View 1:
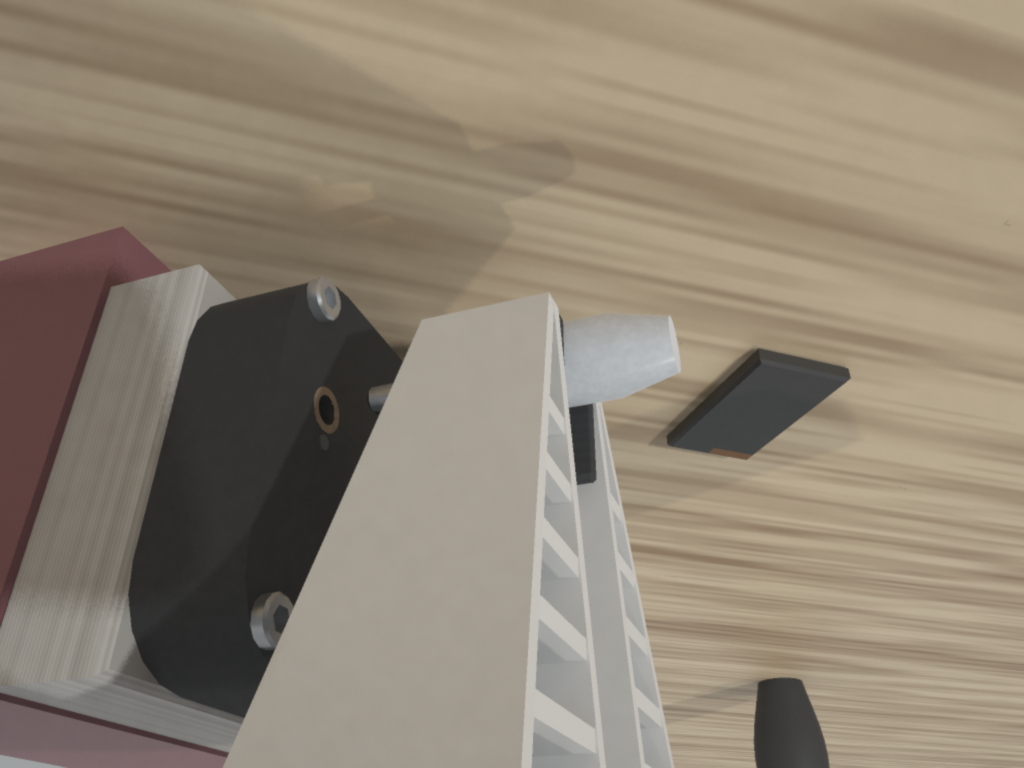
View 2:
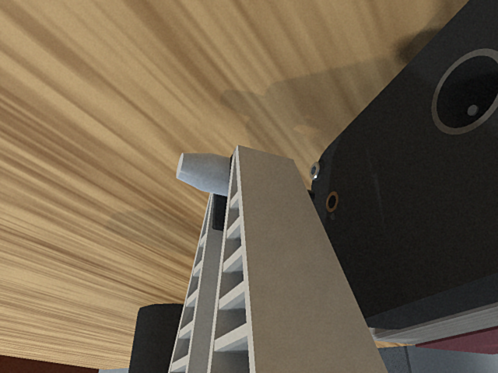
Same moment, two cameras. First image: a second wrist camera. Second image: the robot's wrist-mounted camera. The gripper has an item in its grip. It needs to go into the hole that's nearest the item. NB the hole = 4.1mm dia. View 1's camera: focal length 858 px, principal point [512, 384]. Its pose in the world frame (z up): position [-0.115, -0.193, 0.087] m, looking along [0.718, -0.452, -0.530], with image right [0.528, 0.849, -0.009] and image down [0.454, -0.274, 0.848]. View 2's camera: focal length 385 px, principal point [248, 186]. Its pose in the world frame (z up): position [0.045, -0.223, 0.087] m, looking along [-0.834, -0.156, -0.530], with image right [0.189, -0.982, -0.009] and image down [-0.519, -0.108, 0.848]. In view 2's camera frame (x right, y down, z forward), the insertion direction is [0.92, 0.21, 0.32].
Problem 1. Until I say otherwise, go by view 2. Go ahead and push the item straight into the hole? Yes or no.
Yes. It's lined up and straight, so push it straight in.
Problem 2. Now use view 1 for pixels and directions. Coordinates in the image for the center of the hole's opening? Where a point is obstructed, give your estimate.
[326, 410]
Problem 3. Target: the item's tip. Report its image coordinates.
[371, 401]
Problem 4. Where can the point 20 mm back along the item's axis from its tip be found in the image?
[519, 373]
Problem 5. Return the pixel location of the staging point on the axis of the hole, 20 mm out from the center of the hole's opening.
[469, 383]
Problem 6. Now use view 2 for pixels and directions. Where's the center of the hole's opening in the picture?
[332, 201]
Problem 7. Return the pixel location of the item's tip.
[312, 196]
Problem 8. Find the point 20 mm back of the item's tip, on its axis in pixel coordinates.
[248, 181]
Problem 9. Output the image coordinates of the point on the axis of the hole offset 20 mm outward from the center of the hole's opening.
[270, 187]
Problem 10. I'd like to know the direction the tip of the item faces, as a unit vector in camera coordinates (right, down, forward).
[0.92, 0.21, 0.32]
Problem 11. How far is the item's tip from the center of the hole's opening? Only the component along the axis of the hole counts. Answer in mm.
6.5 mm
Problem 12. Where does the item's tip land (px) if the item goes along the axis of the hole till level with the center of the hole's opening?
[332, 201]
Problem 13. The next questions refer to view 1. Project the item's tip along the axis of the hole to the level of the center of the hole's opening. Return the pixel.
[326, 409]
